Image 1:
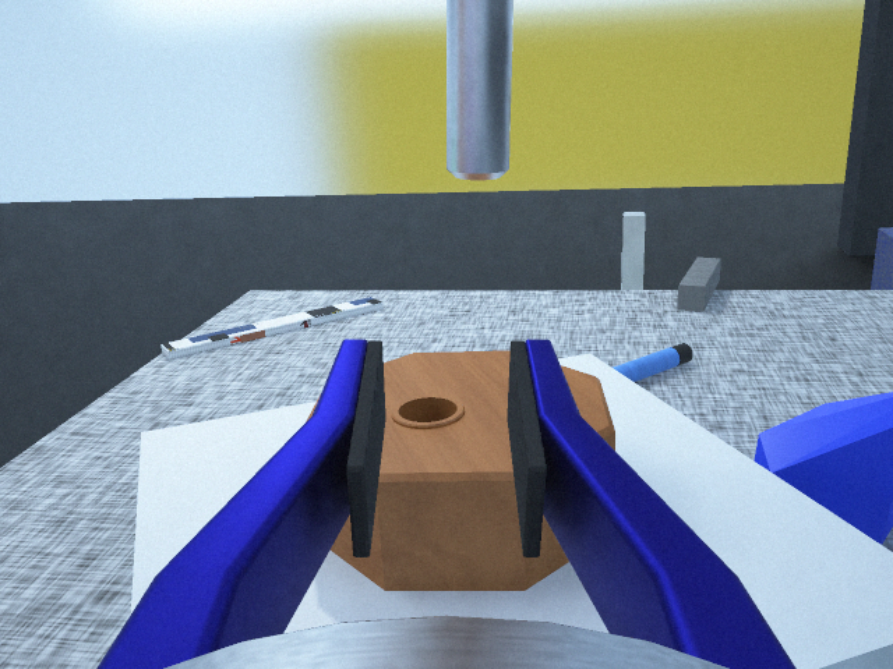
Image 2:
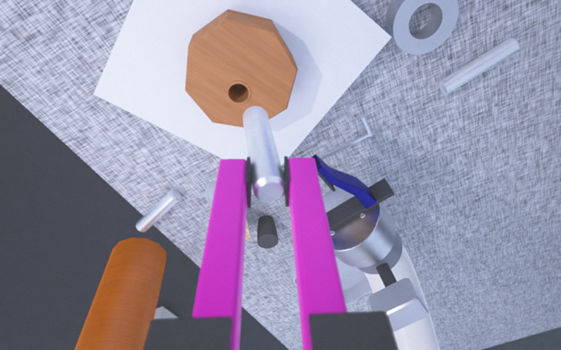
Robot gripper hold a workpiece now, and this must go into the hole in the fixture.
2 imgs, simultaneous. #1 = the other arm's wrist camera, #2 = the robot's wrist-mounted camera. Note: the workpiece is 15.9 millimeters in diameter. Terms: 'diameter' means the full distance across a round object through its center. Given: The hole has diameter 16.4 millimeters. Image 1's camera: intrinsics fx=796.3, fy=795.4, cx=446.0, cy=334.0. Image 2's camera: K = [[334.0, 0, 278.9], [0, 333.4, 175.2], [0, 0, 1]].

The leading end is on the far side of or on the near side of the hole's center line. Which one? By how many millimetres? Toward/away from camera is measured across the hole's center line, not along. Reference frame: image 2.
Near side, 12 mm

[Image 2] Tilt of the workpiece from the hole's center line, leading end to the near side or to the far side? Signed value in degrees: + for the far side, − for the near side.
0.0

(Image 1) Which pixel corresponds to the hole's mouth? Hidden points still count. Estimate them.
(427, 409)

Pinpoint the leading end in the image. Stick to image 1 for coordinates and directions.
(477, 176)

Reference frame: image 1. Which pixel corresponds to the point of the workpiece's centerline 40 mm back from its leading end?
(479, 5)

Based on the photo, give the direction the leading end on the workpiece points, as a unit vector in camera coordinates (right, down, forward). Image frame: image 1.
[0.00, 0.93, 0.36]

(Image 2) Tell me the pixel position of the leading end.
(255, 116)

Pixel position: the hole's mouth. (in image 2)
(238, 93)

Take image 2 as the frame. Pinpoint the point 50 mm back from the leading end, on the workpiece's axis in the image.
(264, 161)

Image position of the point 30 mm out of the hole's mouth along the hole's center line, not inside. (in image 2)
(238, 110)

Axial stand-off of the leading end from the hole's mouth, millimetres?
63 mm

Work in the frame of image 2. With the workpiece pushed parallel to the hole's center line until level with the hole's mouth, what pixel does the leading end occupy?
(252, 78)

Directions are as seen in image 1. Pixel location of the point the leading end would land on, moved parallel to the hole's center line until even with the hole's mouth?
(486, 401)
